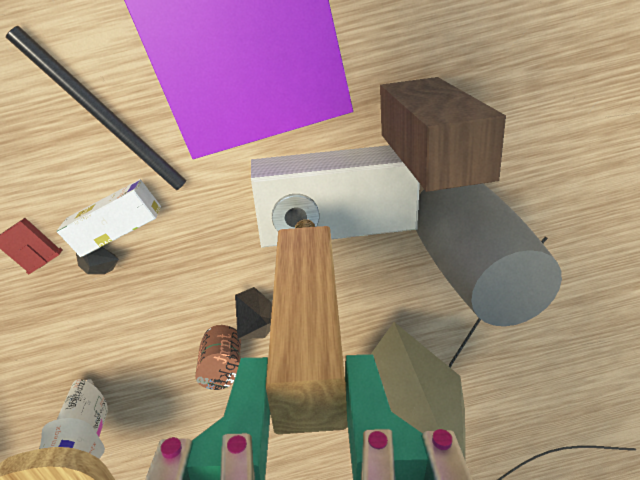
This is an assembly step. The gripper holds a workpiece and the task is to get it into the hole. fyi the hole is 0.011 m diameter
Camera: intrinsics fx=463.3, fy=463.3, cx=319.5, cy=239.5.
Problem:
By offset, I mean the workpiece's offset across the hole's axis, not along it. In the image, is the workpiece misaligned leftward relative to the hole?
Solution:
No
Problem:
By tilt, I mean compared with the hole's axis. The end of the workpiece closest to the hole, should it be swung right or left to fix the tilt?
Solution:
It should be swung left.
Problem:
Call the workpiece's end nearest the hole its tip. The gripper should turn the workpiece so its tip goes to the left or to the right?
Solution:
So the tip goes to the left.
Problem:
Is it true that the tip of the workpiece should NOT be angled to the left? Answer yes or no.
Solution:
no
